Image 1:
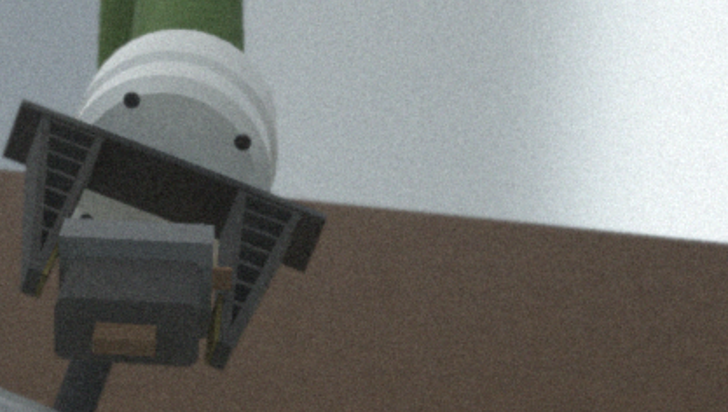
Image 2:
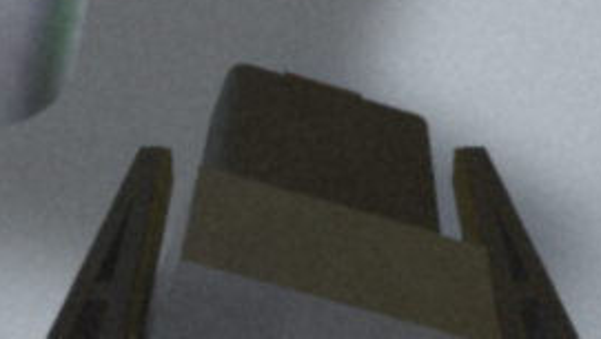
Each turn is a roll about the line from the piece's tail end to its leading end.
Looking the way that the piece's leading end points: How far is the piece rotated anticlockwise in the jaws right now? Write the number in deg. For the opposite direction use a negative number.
-19

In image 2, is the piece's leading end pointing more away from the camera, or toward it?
Away

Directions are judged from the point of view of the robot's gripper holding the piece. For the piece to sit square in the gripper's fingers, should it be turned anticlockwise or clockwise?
Anticlockwise

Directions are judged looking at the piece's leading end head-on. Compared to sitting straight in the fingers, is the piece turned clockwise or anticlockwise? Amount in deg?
Anticlockwise, 19°
